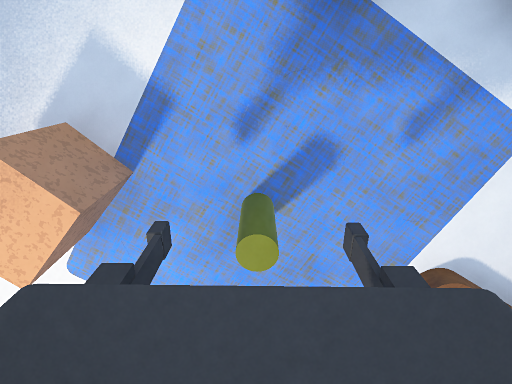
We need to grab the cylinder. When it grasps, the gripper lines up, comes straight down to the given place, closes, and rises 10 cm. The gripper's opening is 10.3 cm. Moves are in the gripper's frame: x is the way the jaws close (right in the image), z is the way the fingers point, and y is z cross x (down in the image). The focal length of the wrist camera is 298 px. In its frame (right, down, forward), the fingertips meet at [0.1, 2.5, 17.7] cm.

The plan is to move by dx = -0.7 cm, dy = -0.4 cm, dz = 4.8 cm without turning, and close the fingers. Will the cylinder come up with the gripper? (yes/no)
no
